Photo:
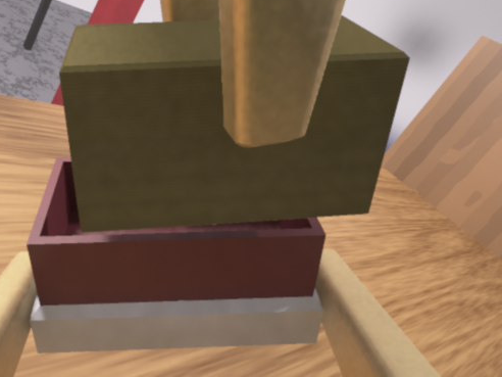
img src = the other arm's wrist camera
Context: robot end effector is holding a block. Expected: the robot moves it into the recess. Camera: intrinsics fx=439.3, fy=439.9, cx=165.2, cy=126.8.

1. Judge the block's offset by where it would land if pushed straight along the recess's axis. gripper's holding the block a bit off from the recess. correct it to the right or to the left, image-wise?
to the left

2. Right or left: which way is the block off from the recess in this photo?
It's off to the right.

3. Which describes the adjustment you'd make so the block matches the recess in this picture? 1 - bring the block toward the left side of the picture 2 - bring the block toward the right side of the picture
1

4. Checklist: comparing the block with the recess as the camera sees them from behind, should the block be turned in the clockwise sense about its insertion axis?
Yes

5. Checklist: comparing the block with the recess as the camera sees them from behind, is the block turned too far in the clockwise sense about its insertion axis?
No

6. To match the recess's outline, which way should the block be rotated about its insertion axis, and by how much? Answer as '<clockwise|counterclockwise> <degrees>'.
clockwise 3

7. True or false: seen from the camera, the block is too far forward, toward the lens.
True

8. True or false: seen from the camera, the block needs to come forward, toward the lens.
False

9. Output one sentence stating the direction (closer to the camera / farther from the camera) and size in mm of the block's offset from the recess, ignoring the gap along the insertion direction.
The block is 8.9 mm closer to the camera.

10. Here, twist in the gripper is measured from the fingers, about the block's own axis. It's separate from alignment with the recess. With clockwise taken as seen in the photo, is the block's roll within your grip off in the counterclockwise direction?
No
